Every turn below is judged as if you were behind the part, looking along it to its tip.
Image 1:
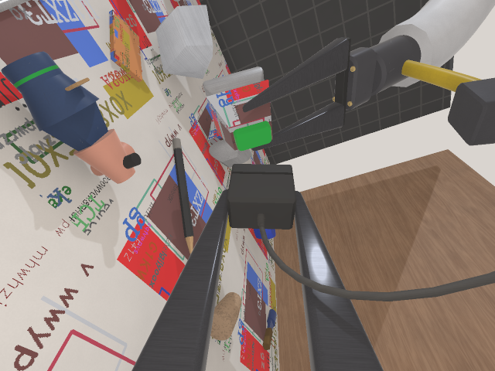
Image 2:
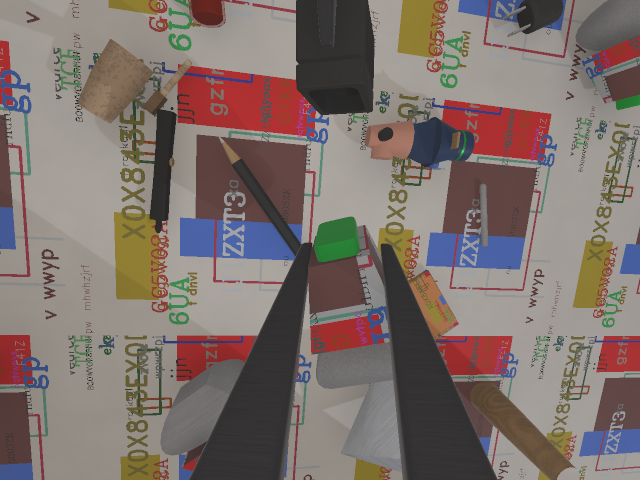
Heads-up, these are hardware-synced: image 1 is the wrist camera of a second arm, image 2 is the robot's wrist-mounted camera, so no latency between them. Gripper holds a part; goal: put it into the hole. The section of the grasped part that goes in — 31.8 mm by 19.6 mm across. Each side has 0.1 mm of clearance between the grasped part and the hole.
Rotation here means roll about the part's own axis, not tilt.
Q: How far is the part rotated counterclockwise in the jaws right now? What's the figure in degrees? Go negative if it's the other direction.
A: 0

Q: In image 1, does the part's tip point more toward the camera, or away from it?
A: Toward
